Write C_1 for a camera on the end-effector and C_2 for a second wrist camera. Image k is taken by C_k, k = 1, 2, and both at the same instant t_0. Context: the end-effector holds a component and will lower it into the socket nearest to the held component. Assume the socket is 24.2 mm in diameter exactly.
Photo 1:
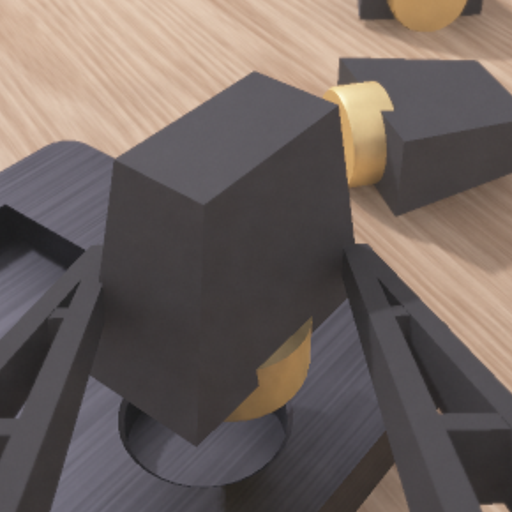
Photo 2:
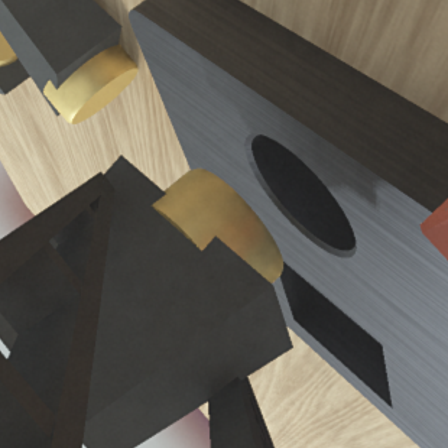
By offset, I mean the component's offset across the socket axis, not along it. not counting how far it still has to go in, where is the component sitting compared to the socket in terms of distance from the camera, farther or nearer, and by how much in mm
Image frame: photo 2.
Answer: nearer, 1.3 mm
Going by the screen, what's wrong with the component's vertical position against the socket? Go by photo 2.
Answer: It's high
